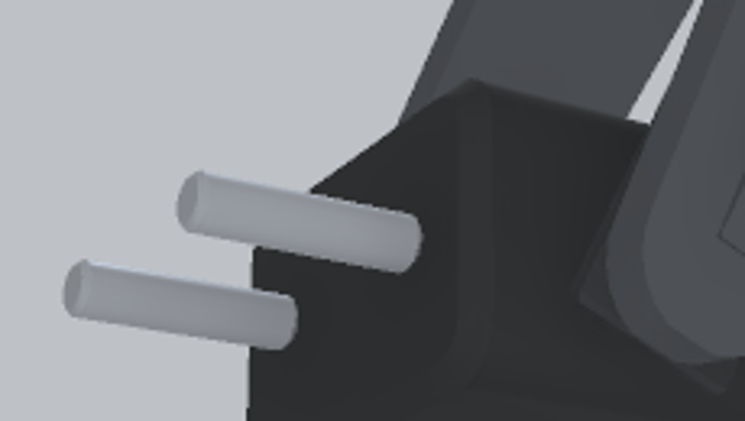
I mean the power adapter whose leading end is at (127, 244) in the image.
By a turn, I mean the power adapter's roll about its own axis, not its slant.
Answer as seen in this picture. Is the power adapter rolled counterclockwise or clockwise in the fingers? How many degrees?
Counterclockwise, 11°
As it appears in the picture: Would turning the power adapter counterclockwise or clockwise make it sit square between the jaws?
Clockwise
